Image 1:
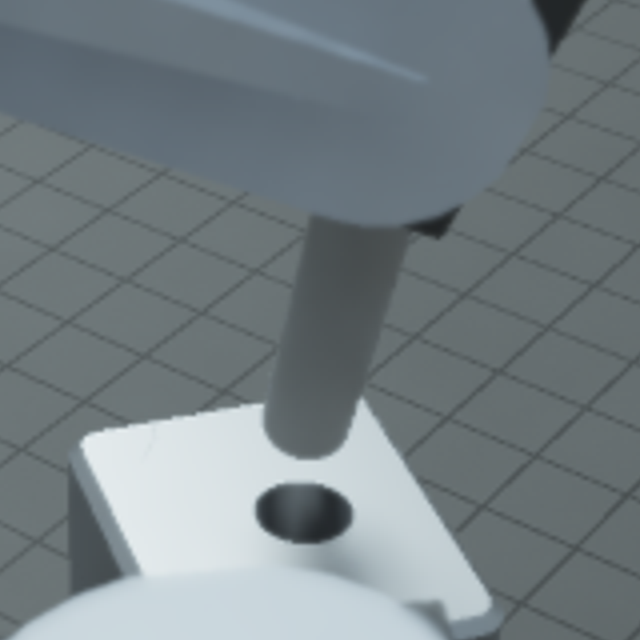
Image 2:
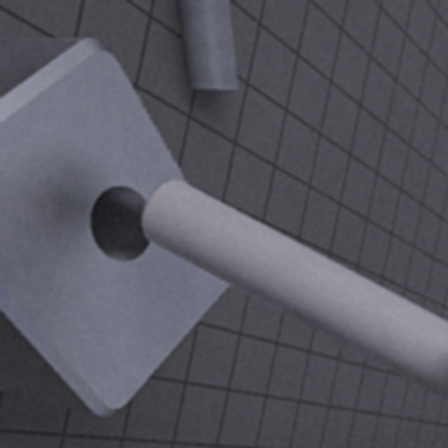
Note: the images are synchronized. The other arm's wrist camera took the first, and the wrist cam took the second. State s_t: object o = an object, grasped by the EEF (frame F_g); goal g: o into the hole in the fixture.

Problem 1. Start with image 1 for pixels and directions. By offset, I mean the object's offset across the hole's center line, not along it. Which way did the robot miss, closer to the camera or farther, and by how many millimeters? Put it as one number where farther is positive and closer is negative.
+2.6 mm

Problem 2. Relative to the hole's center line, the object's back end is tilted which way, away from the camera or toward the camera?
Toward

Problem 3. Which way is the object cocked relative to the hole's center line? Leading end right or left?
Left
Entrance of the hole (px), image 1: (303, 512)
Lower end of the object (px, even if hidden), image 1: (305, 425)
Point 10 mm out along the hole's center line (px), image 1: (311, 421)
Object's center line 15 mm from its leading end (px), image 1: (330, 332)
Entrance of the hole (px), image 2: (123, 224)
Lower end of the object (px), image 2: (161, 209)
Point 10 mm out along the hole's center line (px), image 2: (185, 232)
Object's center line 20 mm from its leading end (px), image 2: (310, 288)
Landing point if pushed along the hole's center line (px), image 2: (114, 203)
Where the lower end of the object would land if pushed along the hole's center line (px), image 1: (299, 494)
